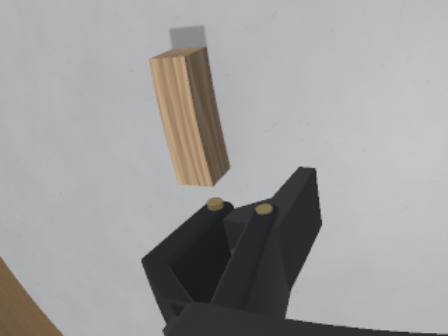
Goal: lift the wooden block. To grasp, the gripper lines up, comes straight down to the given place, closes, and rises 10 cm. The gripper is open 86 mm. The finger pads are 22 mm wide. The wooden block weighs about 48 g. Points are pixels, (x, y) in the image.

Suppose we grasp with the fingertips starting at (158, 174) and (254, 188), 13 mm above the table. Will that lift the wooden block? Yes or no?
Yes
